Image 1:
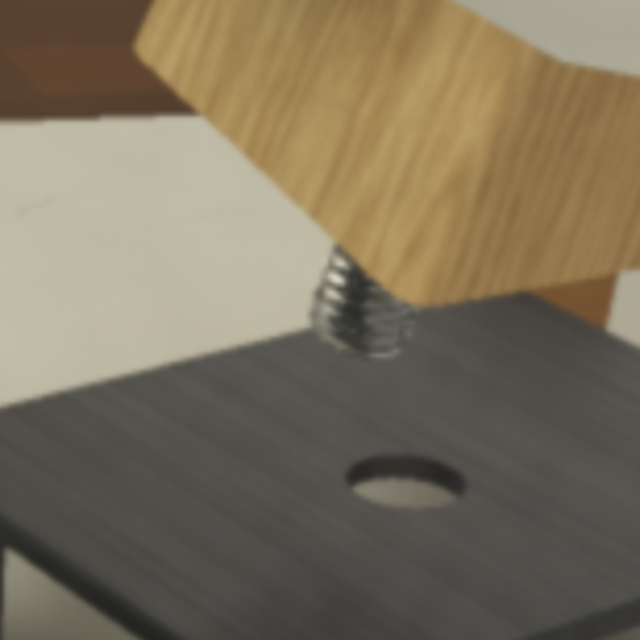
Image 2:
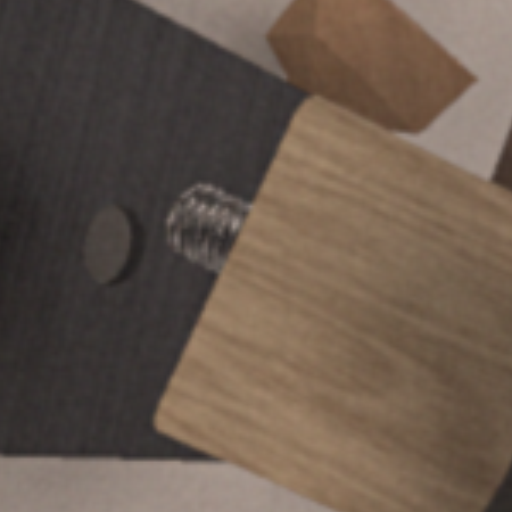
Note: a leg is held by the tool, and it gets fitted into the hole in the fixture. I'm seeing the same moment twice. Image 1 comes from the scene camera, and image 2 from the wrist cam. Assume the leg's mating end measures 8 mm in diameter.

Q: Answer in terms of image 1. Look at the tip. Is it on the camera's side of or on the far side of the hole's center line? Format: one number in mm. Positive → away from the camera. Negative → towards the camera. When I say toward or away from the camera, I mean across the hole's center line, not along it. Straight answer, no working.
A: 0.4
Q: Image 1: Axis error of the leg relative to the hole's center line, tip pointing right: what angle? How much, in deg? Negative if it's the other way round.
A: -15
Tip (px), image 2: x=189, y=217
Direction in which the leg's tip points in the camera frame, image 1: [-0.31, 0.82, 0.49]
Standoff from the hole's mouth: 11.9 mm
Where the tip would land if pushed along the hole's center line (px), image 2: x=102, y=207
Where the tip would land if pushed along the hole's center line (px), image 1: x=342, y=472
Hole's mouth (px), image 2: x=115, y=245
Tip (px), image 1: x=354, y=330
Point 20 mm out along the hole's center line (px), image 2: x=263, y=262
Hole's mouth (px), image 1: x=406, y=481
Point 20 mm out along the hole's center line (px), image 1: x=428, y=239
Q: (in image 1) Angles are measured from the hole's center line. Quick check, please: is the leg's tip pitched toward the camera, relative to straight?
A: No
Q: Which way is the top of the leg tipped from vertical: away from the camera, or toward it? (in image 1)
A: toward
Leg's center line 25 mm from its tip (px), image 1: x=468, y=53
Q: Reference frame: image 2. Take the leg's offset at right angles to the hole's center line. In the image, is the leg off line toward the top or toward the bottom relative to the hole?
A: Toward the top
